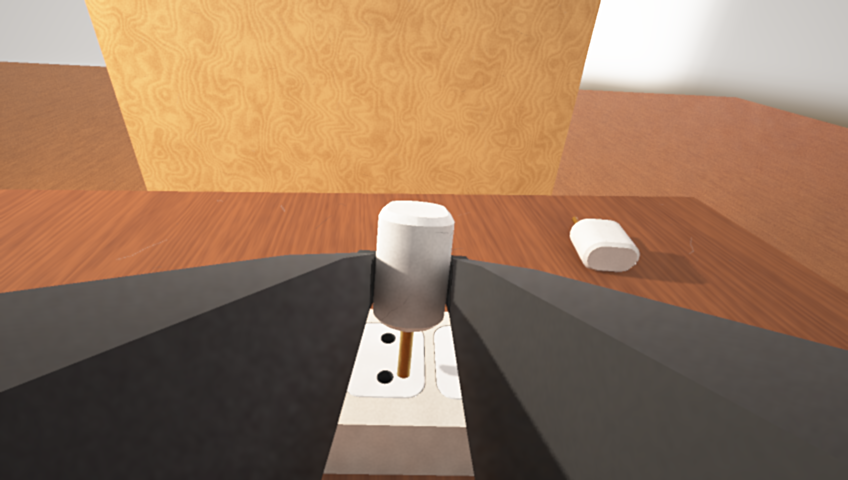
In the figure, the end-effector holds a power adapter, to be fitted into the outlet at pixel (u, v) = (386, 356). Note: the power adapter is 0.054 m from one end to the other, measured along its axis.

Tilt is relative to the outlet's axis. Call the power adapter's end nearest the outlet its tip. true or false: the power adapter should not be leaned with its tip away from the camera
false

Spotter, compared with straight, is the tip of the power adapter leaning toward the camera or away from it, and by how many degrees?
Toward the camera, 18°

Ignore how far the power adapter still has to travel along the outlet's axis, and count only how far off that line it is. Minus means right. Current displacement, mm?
-6.4 mm

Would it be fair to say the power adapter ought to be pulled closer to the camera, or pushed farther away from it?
pushed

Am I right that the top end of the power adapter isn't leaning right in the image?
No
